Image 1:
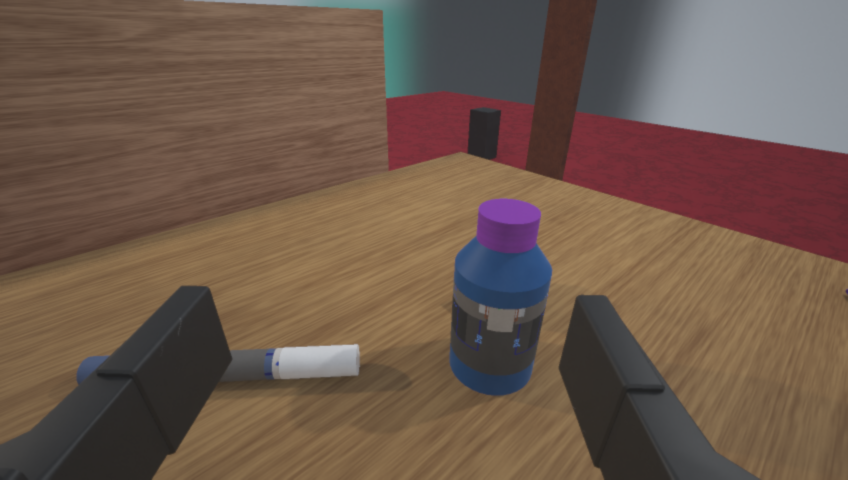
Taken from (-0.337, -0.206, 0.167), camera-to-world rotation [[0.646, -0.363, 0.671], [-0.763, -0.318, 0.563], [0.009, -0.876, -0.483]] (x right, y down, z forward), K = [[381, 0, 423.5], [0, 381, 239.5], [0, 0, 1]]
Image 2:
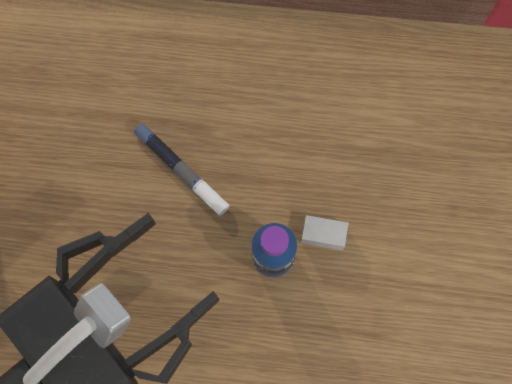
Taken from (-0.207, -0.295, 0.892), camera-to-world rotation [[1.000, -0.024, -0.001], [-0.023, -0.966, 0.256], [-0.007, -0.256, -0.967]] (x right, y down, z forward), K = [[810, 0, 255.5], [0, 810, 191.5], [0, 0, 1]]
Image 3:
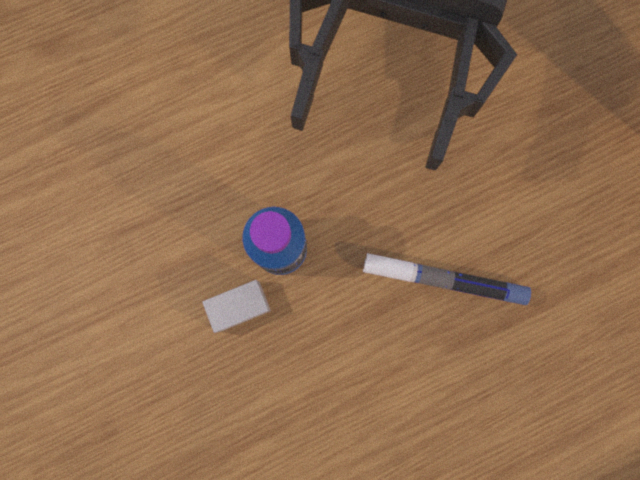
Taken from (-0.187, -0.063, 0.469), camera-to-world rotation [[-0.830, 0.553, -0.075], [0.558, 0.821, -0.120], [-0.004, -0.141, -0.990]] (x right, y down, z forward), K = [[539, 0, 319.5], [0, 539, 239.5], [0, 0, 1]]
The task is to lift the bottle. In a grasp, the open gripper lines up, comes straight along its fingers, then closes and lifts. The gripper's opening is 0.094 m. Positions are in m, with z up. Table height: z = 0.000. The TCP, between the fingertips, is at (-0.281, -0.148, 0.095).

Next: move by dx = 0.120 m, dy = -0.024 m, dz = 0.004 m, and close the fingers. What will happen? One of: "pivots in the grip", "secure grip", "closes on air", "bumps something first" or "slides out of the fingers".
bumps something first
